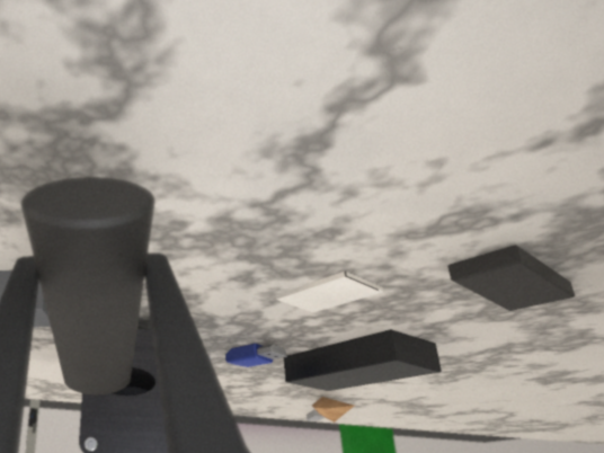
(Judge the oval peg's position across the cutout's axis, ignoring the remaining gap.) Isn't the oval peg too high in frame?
No
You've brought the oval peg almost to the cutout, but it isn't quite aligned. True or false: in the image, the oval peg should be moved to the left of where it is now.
False
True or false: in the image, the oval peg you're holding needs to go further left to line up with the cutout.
False
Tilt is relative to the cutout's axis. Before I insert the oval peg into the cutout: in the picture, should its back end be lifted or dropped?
Dropped
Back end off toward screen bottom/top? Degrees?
Toward screen top, 5°
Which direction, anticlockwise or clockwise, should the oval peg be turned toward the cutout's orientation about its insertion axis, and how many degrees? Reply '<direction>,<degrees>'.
clockwise,5
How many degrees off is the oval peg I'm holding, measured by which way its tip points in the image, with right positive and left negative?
-4°
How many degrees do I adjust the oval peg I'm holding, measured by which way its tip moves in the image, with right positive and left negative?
4°
